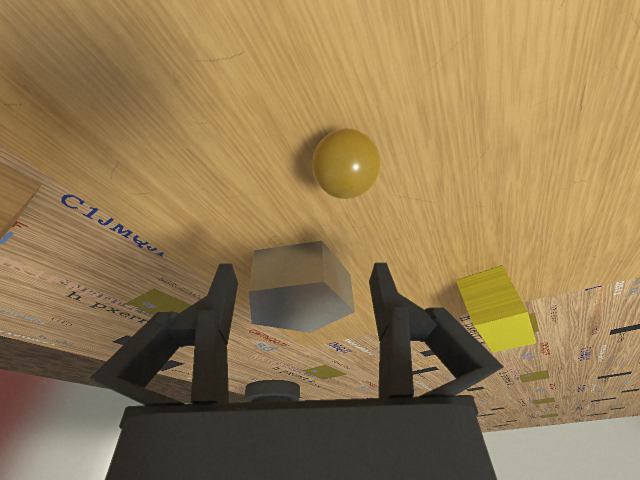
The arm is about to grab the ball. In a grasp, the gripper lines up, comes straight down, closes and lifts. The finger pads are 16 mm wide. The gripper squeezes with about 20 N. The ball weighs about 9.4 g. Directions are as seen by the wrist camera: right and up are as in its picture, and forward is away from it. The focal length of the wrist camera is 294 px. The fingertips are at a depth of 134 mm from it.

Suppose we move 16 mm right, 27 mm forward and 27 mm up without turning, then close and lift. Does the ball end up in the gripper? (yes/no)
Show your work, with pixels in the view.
Open fingertips: [278, 219] and [391, 219]
Their height above the table: 17 mm
Way in: clear.
Between the pads: nothing. They close 11 mm to the side of it.
Answer: no
